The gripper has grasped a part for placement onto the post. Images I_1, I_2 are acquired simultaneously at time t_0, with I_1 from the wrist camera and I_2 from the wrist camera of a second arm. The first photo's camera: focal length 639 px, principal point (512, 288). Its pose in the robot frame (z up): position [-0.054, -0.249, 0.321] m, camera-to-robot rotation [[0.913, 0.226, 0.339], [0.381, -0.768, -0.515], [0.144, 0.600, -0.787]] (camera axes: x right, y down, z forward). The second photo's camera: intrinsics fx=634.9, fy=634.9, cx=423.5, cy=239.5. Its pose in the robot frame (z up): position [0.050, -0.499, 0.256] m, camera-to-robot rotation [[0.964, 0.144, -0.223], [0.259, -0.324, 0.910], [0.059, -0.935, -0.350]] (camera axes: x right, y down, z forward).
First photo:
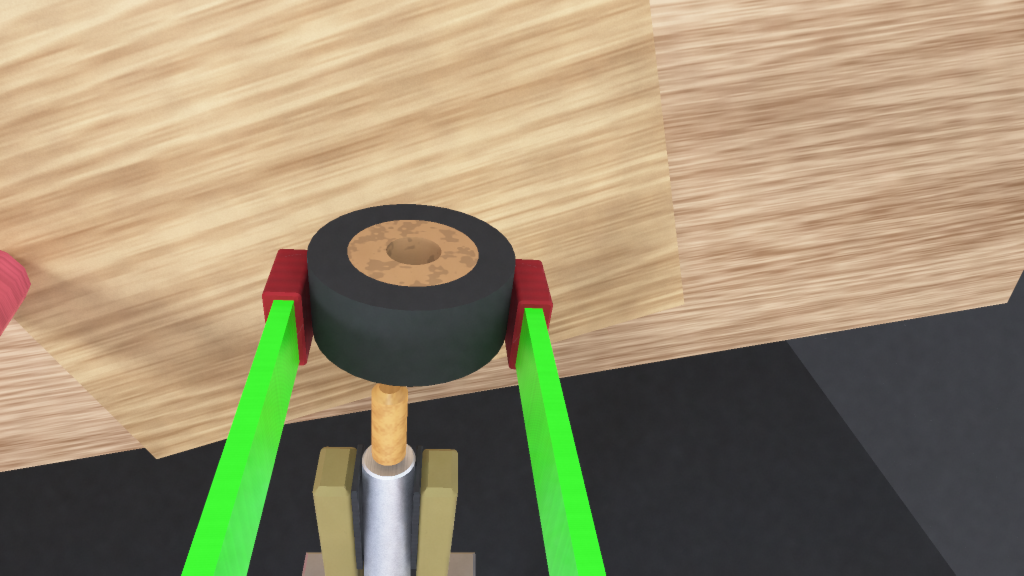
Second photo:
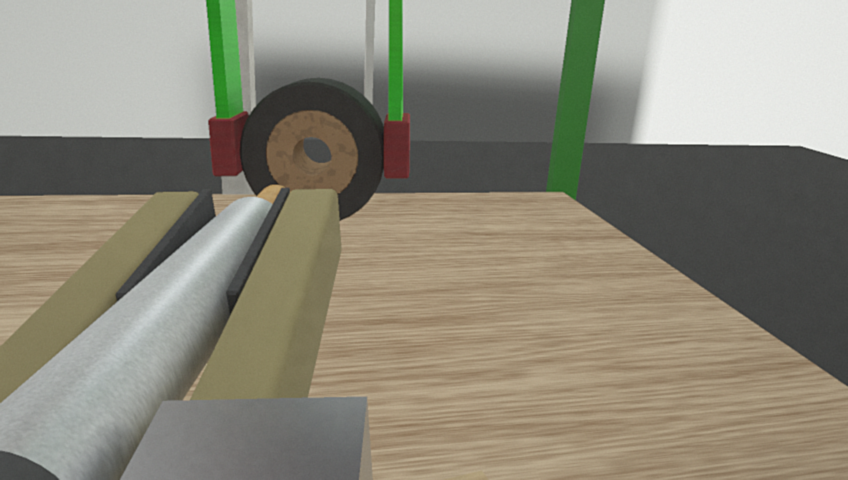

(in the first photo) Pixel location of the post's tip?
(389, 386)

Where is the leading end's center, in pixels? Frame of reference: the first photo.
(411, 324)

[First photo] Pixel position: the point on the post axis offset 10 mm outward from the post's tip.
(390, 355)

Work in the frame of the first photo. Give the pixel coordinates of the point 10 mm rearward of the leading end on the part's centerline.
(412, 286)

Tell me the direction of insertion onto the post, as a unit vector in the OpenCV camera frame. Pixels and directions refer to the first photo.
[-0.11, 0.83, 0.54]

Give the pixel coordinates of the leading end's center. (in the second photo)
(311, 156)

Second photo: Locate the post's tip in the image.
(278, 200)

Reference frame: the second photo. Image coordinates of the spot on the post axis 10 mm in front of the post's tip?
(286, 191)

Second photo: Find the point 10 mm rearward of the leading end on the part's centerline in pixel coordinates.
(317, 150)

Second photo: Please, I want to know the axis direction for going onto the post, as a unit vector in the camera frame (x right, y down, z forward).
[0.01, 0.29, -0.96]

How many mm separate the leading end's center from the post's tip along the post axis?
24.5 mm

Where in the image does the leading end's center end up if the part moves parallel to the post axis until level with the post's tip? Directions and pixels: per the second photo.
(296, 173)

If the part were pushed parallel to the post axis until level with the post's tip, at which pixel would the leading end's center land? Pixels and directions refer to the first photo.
(408, 406)

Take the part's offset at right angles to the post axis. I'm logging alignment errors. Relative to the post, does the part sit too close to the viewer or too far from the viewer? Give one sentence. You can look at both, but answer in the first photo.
It sits too close to the viewer.

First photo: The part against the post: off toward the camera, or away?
toward the camera

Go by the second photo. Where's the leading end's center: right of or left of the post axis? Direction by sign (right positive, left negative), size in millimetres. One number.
4.9

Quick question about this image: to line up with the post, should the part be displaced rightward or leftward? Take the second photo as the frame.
It should be displaced leftward.
